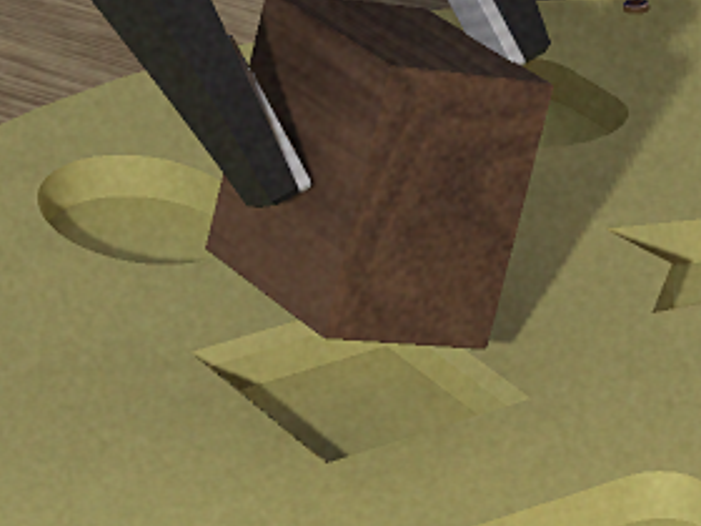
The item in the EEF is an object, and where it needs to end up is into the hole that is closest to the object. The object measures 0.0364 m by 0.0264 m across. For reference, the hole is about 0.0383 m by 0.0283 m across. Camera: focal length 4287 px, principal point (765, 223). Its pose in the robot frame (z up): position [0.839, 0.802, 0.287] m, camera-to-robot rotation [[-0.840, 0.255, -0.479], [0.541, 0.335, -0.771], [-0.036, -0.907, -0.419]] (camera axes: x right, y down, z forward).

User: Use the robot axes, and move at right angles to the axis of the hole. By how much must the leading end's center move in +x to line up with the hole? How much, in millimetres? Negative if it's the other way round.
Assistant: -1
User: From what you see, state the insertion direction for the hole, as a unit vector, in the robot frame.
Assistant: [0.00, 0.00, -1.00]
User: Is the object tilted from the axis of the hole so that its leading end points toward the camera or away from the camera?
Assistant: toward
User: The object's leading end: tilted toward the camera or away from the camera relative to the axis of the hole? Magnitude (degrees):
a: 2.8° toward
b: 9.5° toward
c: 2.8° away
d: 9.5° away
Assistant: b
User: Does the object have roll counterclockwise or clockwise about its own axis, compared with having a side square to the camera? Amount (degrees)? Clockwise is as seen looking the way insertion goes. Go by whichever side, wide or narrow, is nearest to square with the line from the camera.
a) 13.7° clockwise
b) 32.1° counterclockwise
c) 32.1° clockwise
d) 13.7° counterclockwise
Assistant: b
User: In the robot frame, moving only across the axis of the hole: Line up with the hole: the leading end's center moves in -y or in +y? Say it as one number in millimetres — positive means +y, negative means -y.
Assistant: 0
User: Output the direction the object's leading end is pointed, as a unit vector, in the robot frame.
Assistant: [0.35, 0.01, -0.94]
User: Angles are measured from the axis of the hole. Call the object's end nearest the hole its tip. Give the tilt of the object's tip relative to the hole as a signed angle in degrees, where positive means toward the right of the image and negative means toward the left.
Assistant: -18.0°
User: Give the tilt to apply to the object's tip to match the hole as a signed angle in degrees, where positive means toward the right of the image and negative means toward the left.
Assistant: +18.0°
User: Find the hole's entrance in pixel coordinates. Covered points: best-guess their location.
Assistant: (358, 375)
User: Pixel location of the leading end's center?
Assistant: (344, 299)
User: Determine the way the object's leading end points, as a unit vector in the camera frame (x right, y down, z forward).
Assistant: [-0.25, 0.94, 0.22]
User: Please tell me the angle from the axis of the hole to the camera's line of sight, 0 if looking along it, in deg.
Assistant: 63.6°
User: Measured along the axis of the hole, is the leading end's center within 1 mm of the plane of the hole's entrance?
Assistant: no
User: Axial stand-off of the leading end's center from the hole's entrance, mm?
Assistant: 12 mm
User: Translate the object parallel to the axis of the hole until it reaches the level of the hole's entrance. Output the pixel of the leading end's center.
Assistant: (350, 375)
